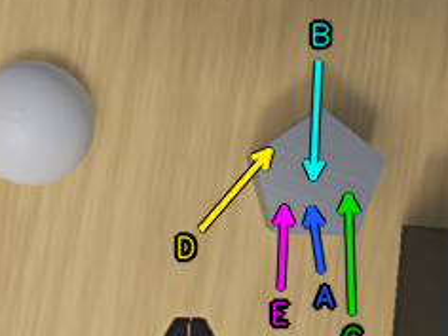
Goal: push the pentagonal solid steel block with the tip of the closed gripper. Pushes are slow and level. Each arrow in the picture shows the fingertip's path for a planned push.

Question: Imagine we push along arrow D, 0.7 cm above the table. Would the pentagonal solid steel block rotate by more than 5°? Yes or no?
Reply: Yes
